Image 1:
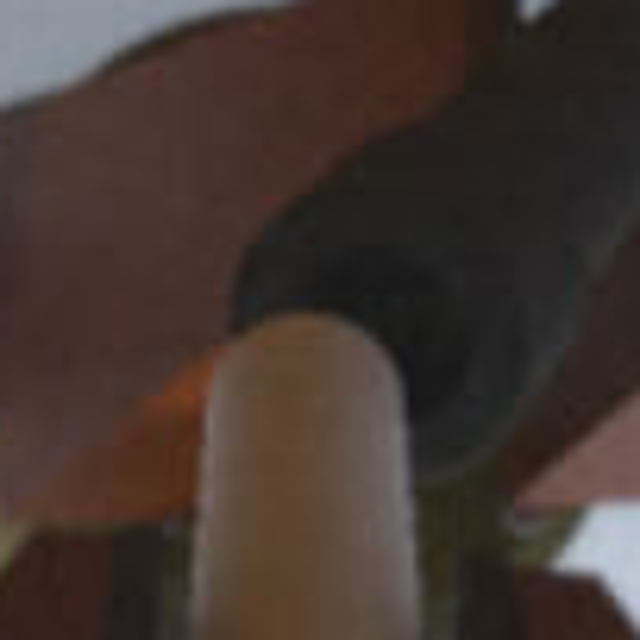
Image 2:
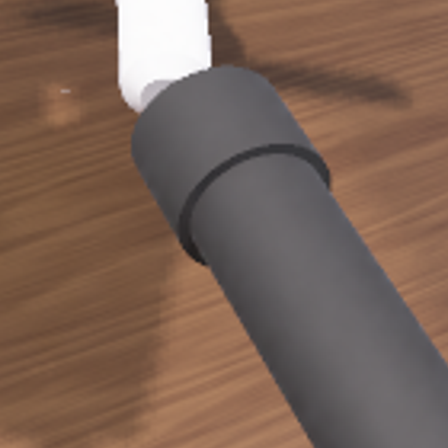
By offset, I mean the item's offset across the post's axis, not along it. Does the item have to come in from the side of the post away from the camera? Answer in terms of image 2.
Yes
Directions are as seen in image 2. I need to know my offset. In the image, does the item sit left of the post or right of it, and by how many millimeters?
Right of it, 3.0 mm
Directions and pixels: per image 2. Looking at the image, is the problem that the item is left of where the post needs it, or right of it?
It's right of it.
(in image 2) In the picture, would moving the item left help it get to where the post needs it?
Yes
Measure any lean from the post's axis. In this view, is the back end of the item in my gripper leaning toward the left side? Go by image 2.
No
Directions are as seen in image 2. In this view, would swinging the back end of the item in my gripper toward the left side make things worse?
No
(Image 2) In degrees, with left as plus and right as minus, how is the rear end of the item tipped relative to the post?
-19°
